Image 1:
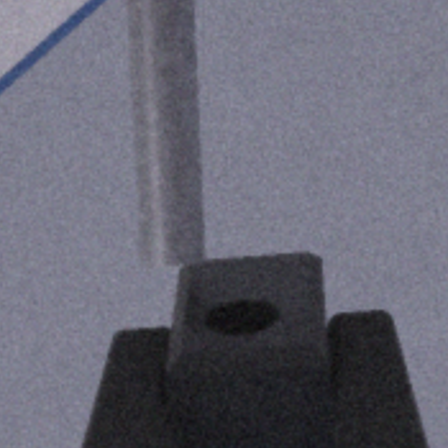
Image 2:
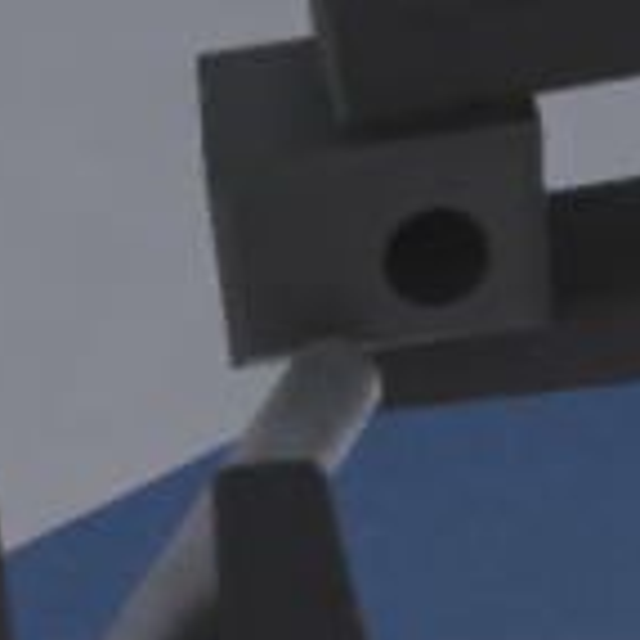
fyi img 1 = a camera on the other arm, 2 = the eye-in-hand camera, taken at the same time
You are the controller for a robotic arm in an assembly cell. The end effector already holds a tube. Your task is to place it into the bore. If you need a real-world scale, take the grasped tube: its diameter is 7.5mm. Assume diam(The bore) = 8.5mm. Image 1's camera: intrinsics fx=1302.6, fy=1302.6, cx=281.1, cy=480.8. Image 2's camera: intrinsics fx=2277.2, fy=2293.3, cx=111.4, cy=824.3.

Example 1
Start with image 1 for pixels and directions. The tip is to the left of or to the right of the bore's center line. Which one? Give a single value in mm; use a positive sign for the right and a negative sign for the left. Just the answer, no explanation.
-6.9

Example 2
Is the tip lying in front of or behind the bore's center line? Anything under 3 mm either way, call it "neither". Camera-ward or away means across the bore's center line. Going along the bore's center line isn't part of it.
behind

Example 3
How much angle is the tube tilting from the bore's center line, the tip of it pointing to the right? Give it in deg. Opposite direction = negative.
-5

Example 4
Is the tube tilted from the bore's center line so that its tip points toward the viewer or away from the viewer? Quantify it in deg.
21 deg toward
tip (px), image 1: [173, 263]
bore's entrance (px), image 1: [241, 317]
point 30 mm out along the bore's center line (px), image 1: [211, 41]
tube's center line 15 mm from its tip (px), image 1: [166, 128]
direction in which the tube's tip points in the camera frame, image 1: [0.03, 0.97, 0.23]
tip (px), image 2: [335, 380]
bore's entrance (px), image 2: [436, 258]
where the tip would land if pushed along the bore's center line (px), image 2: [332, 362]
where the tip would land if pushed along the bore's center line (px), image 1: [176, 286]

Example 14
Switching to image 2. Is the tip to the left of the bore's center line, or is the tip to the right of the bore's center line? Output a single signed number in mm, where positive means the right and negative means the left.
-9.5

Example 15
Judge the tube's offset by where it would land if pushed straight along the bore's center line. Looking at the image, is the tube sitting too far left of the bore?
Yes
